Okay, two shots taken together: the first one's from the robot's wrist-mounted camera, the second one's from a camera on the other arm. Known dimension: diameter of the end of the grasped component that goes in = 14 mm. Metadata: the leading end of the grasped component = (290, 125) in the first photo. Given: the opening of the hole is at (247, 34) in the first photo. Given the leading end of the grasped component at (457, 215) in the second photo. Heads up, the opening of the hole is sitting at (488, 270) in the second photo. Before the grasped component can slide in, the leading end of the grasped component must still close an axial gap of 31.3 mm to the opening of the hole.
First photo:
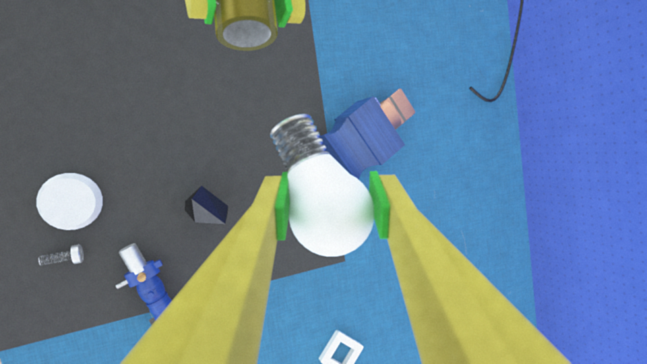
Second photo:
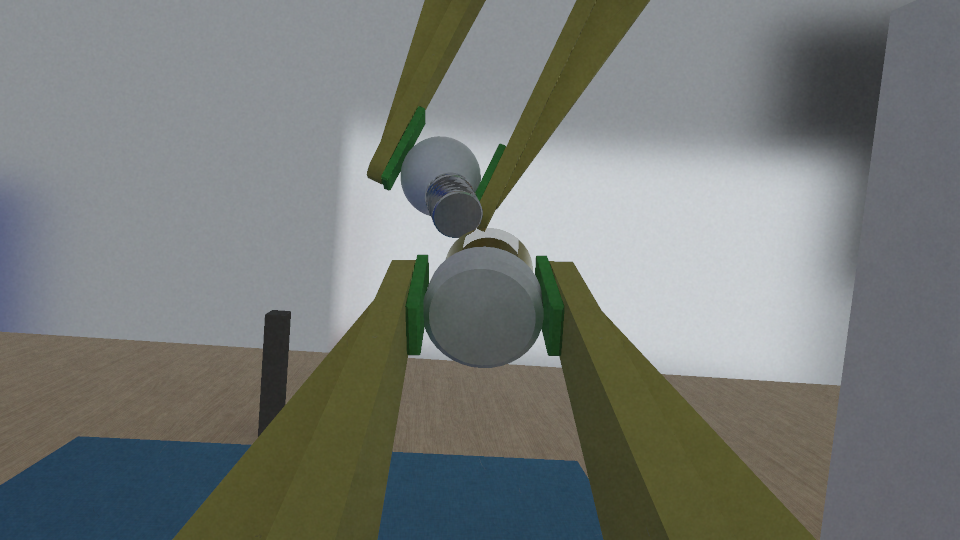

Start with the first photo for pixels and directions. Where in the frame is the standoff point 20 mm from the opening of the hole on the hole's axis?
(253, 93)
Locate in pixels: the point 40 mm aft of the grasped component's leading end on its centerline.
(347, 246)
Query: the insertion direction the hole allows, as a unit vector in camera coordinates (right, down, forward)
[-0.13, -0.97, 0.21]
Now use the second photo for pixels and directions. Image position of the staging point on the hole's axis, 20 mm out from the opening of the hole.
(492, 240)
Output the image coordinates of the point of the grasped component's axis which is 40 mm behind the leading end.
(435, 166)
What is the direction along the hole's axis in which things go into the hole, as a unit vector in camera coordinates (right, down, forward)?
[-0.06, 0.36, -0.93]
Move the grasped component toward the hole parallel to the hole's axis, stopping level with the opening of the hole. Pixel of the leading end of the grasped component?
(443, 256)
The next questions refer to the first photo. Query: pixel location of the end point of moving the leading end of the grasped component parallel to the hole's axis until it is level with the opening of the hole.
(279, 32)
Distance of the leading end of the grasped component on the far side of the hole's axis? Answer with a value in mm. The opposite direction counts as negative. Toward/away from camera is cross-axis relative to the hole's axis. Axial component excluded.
0.3
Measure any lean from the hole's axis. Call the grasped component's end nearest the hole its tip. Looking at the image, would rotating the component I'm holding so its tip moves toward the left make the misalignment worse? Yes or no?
Yes
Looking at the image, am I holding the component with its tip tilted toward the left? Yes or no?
Yes
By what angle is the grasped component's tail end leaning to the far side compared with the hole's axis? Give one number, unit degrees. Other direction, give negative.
-2
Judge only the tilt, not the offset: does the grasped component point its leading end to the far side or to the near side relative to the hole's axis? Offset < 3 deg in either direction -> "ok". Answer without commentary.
ok
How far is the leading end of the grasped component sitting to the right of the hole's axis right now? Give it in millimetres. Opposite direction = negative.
10.1
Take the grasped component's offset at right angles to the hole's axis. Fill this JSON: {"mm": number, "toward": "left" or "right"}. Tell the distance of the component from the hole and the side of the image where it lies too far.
{"mm": 10.1, "toward": "right"}
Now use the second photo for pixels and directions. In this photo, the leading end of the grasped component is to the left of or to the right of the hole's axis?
left
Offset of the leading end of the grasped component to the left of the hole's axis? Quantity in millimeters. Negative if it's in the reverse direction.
10.1
